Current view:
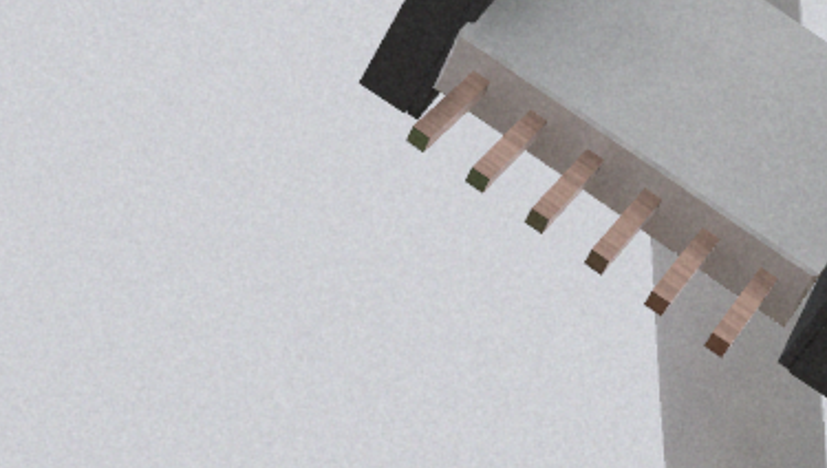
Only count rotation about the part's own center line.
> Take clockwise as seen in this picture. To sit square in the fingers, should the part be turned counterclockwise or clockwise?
clockwise
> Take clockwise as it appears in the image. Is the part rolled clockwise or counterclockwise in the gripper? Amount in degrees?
counterclockwise, 4 degrees
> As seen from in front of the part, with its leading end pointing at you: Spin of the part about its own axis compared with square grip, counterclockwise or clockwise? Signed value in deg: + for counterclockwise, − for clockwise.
+4
